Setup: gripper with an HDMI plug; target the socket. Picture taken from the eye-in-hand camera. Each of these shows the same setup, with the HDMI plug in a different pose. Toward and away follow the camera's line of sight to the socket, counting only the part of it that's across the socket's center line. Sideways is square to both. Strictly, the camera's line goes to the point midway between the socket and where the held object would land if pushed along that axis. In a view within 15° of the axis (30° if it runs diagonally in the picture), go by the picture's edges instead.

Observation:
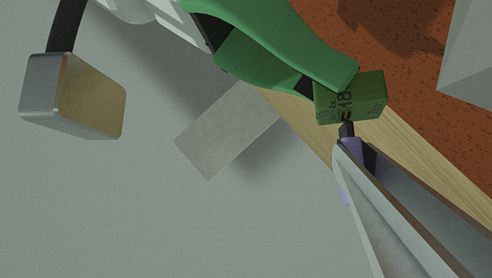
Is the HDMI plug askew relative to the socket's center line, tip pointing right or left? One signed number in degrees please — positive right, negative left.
2
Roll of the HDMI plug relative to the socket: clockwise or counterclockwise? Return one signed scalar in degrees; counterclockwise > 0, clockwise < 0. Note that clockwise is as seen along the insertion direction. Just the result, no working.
-12
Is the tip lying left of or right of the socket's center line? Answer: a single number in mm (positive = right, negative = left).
-1
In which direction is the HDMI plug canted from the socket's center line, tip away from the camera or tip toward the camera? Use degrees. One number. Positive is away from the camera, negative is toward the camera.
0

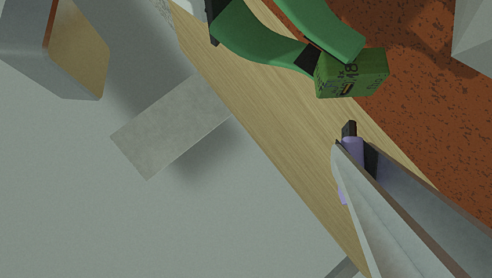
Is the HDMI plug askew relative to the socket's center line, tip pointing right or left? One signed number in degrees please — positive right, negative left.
6
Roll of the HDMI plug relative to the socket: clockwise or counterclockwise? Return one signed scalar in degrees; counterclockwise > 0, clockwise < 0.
0
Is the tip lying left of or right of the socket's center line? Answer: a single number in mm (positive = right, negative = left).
-2

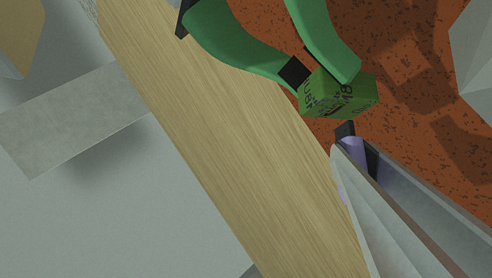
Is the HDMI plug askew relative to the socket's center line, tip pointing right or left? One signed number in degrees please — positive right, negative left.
0
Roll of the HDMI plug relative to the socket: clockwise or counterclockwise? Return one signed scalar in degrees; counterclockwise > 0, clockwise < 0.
2
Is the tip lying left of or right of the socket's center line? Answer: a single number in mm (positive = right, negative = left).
5
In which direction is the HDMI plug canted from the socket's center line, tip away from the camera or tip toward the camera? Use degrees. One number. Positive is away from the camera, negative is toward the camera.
1

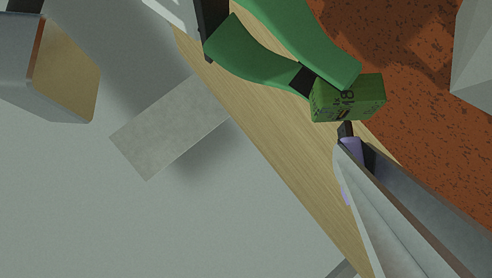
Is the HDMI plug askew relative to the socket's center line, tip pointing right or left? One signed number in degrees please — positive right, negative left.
0
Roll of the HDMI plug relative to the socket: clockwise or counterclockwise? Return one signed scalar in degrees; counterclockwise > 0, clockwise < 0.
0
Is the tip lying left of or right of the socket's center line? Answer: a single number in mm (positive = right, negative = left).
0
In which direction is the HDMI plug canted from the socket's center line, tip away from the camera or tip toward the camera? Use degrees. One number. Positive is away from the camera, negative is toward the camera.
0

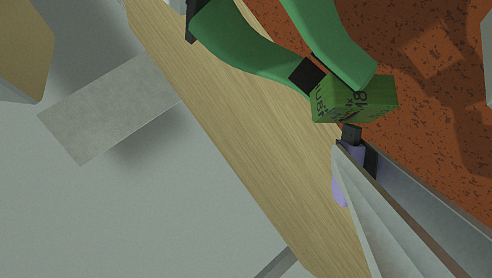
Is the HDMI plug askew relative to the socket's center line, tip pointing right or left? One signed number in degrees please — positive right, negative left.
14
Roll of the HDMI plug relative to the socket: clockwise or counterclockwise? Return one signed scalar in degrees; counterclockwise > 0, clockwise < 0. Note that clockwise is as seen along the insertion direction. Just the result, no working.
2
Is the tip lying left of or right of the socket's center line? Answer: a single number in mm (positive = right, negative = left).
2
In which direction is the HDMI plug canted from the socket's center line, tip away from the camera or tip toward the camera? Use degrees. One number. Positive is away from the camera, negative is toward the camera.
-23
